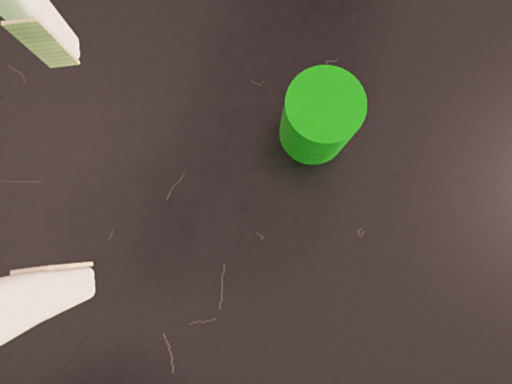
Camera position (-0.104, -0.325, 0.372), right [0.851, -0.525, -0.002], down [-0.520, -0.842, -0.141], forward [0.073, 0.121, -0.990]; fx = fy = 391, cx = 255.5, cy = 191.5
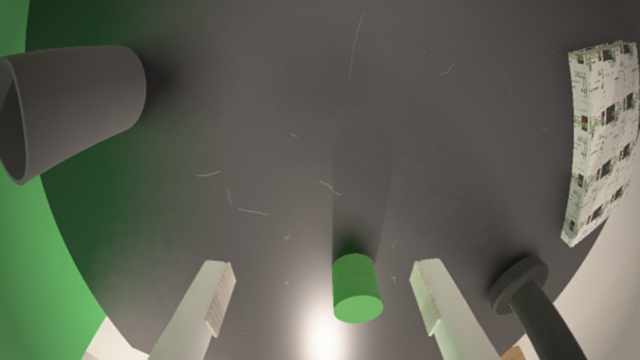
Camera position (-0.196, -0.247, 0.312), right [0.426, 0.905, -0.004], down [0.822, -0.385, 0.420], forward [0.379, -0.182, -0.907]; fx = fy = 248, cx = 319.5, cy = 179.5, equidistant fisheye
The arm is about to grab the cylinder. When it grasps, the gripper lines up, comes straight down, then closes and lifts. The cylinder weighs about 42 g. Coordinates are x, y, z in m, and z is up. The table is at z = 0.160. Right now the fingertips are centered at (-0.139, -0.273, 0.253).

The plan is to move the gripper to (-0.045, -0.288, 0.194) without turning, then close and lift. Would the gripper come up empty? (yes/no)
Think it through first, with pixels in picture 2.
Open fingertips: (313, 300) and (395, 296)
Their height above the table: 0.034 m
Way in: clear.
The fingers overlap it by 0.010 m from their tips.
Width at the pads: 0.036 m
Once gripped, the pads press on it head-on.
Weight: about 42 g
Center of mass: (355, 288), 0.001 m horizontally from the middle of where it's gripped
The pads can hold that.
Answer: no
